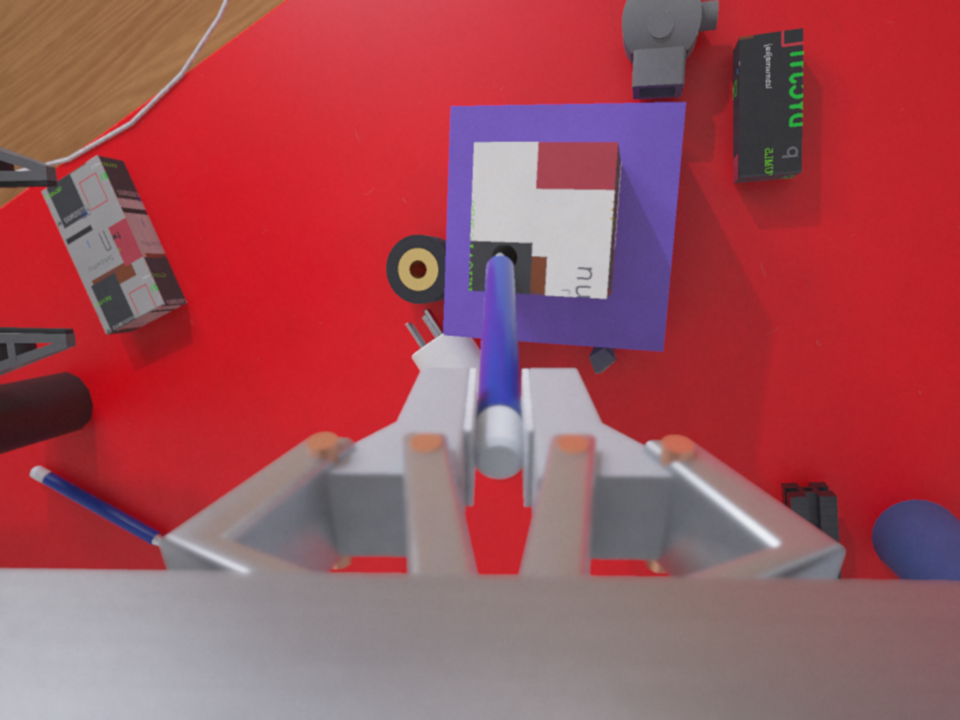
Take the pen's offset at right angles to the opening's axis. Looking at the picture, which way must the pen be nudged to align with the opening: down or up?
Down
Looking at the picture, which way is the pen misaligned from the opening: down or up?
Up
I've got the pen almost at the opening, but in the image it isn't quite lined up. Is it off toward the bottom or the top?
top
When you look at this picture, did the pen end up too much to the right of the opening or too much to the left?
left
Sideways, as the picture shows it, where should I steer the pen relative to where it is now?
Further right
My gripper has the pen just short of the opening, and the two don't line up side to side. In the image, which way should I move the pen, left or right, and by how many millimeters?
Right, 1.0 mm
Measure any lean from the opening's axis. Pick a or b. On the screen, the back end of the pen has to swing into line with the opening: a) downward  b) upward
b
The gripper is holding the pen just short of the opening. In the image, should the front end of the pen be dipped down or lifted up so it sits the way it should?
down
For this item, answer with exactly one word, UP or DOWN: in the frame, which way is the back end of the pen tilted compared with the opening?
DOWN
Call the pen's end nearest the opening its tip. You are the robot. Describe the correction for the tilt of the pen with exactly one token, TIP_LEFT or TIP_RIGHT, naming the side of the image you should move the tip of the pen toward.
TIP_RIGHT
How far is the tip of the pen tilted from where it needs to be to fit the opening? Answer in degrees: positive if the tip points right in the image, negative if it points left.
-12°
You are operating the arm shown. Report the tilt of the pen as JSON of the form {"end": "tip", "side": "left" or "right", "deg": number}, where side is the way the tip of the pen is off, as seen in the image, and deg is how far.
{"end": "tip", "side": "left", "deg": 12}
